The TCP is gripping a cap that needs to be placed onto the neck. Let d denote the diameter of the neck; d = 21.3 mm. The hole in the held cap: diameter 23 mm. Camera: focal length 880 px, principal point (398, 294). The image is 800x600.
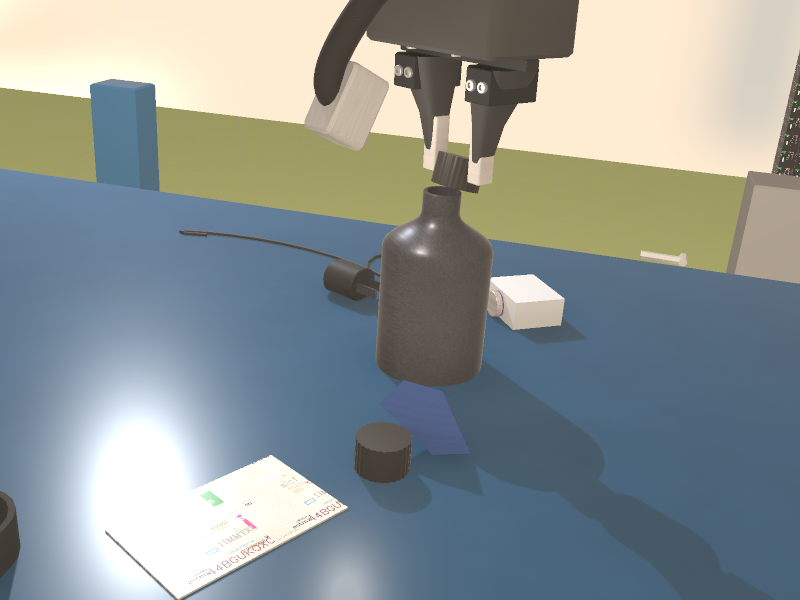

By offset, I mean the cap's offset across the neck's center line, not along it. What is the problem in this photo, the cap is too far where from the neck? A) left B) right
B

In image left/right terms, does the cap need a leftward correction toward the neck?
Yes

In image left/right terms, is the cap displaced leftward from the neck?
No

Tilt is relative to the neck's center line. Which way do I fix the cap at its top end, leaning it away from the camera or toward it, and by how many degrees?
Toward the camera, 11°

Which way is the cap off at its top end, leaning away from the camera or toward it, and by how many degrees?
Away from the camera, 11°

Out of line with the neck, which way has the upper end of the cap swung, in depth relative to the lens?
Away from the lens

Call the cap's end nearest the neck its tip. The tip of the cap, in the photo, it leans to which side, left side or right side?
left

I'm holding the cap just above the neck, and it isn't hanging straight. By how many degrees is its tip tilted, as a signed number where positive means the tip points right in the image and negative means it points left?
-10°

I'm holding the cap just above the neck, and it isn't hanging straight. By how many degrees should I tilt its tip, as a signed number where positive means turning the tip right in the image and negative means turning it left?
10°
